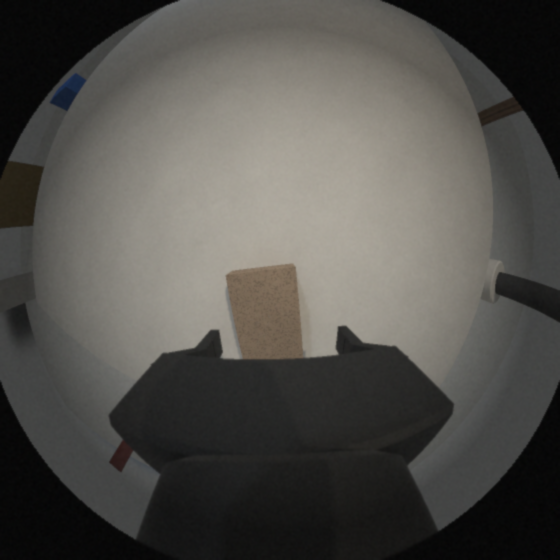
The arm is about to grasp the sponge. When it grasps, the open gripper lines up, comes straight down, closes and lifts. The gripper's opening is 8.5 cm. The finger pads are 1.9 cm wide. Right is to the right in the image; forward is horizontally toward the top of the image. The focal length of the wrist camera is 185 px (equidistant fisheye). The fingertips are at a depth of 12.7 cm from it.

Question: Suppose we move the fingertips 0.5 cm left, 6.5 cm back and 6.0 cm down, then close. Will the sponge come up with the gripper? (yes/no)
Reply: no

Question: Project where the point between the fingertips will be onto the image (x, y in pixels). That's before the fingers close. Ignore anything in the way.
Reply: [273, 362]

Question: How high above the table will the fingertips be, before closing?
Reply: 1.1 cm

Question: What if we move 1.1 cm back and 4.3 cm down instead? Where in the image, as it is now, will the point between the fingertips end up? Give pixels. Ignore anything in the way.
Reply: [278, 328]

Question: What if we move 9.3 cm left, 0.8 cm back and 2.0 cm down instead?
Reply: [177, 332]
